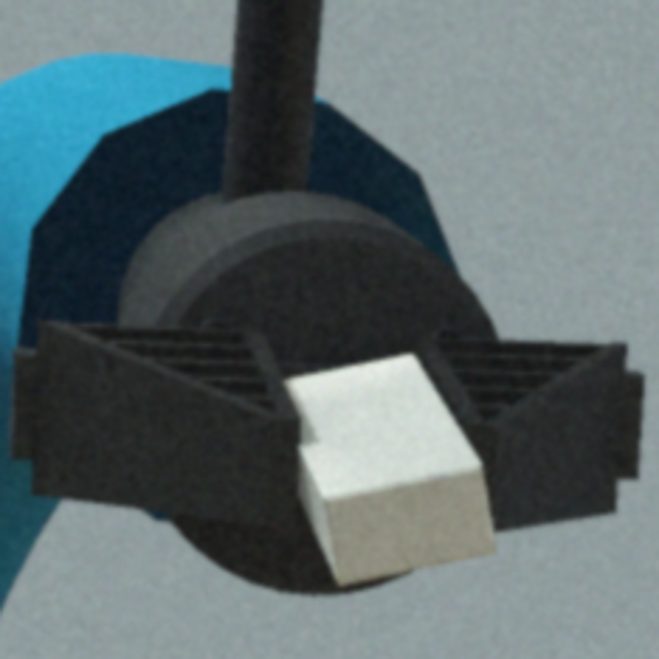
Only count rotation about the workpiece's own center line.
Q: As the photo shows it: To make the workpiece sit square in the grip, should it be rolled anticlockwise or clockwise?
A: Clockwise
